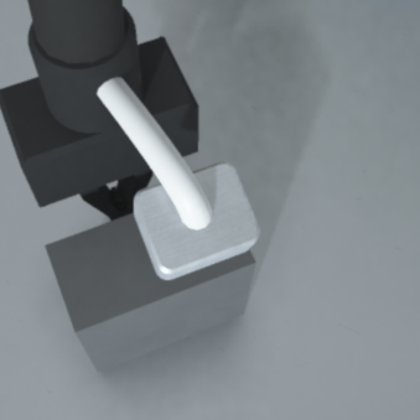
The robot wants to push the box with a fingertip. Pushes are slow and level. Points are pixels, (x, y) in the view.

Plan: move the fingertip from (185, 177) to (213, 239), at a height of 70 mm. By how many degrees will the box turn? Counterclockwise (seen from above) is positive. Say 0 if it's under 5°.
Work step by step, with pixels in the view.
In the view, it goes mostly down.
The center of mass is at (154, 283). Projected to the push's height, it's at (152, 270).
The push's line passes right of the center of mass.
Pushing down, right of the center of mass, turns it clockwise.
Answer: -24
